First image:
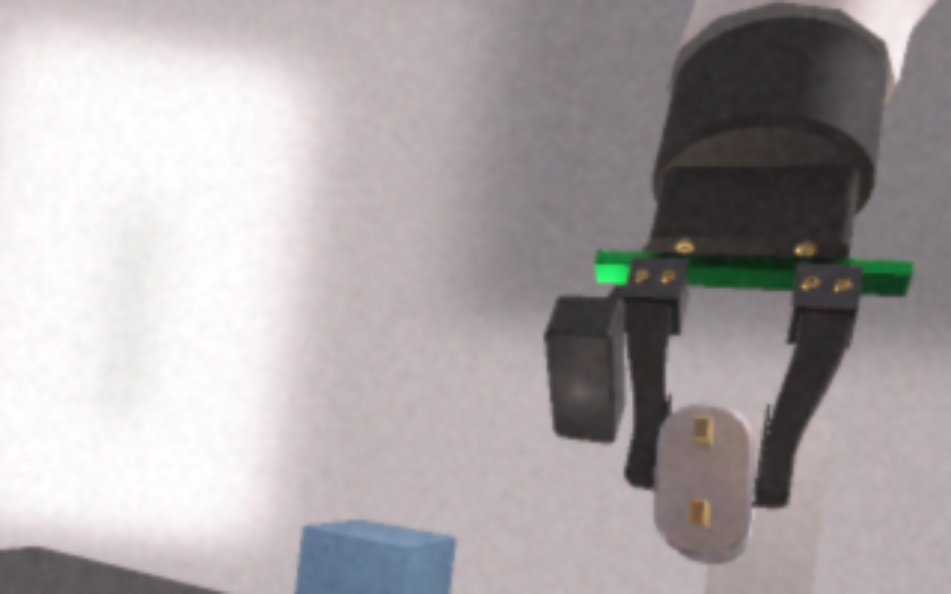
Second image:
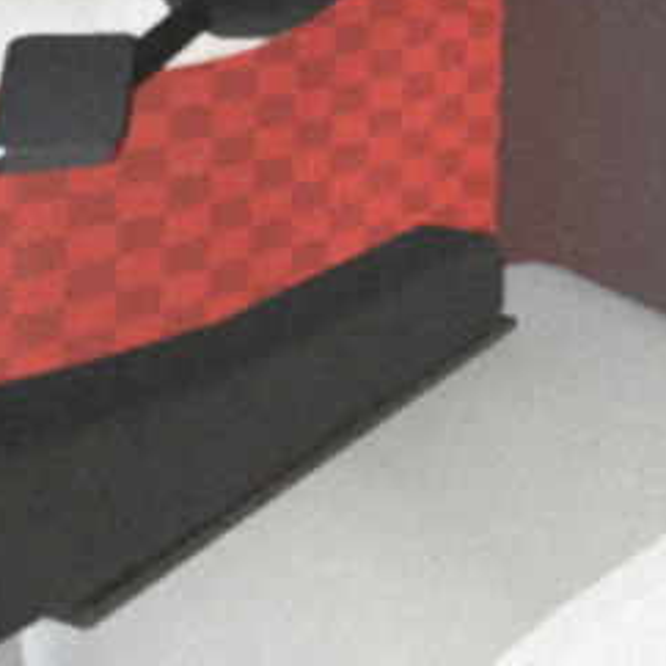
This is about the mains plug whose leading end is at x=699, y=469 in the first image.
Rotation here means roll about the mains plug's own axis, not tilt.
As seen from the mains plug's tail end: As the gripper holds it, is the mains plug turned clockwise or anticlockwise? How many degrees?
5° clockwise
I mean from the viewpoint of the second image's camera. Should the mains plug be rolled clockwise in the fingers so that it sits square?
No
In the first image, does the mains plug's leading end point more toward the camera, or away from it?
Toward
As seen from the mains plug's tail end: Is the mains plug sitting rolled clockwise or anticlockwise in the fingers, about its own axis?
Clockwise
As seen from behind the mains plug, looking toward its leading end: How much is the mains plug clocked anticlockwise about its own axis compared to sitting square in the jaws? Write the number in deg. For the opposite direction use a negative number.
-5
